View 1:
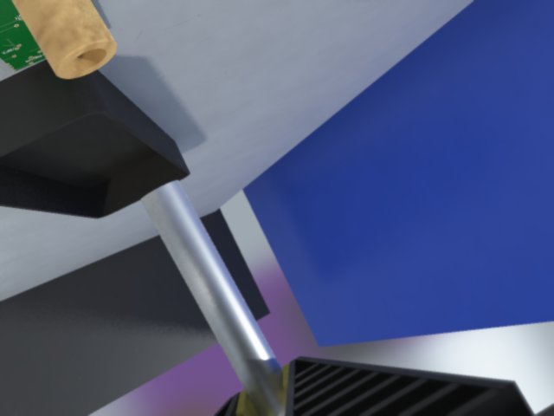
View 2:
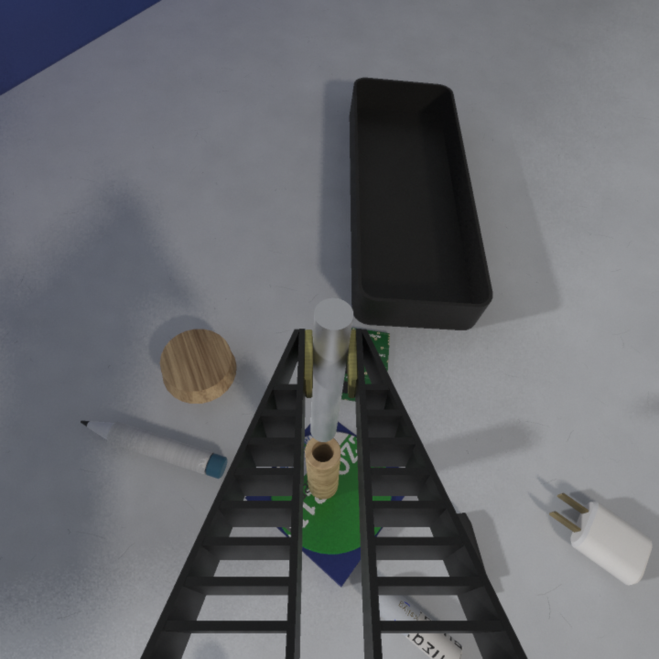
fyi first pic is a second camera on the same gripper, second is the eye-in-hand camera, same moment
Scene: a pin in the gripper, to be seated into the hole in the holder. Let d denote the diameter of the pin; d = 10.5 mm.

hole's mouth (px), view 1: (87, 60)
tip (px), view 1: (159, 190)
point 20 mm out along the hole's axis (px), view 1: (127, 127)
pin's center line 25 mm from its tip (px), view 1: (207, 278)
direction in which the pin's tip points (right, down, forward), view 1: [-0.48, -0.88, 0.00]
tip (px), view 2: (323, 429)
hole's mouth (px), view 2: (322, 451)
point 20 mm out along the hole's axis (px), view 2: (322, 436)
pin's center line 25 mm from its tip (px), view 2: (325, 403)
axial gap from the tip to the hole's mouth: 38.9 mm
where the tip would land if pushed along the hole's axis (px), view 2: (323, 460)
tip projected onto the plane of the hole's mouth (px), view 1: (80, 56)
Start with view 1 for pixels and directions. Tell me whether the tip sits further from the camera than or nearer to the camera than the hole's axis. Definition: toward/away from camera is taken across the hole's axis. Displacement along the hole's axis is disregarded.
nearer
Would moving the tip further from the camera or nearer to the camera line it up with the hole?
further
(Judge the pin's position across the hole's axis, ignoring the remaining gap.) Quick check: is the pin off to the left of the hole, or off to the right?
It's off to the left.
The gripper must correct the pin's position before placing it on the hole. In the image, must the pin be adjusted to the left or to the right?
To the right
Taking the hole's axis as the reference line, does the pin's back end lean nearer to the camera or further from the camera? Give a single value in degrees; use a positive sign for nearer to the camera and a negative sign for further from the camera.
0
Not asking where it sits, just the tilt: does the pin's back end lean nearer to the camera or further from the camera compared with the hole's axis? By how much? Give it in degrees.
0 degrees
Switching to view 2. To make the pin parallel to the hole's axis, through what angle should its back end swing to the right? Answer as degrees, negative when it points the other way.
-2
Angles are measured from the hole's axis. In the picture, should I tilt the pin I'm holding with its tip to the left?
No
